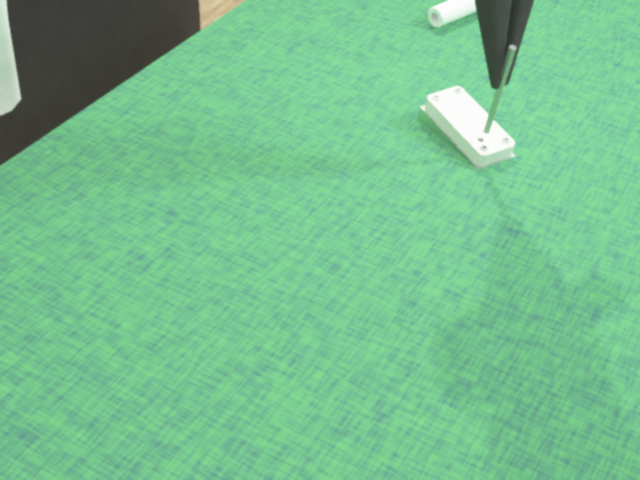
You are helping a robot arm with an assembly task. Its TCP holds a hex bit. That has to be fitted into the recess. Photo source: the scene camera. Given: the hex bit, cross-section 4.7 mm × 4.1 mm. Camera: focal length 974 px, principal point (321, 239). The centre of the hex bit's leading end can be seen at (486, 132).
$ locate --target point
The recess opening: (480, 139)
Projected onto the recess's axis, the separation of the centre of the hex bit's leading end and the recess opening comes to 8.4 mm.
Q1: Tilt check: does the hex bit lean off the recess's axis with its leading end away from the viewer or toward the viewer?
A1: away
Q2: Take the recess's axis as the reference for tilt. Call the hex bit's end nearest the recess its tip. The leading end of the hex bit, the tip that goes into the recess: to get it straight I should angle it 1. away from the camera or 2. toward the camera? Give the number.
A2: 2
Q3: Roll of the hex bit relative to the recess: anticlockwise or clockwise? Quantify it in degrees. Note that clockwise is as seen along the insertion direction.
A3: Hard to tell from this view: probably between 2° clockwise and 48° anticlockwise. I'd look again from closer, or from another side.
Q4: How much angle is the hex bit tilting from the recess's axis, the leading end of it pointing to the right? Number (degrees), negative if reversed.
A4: 1
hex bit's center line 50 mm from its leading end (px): (504, 73)
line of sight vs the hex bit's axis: 48°
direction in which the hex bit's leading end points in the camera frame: [-0.09, 0.63, 0.77]
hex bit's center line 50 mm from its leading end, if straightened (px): (506, 71)
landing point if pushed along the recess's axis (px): (483, 141)
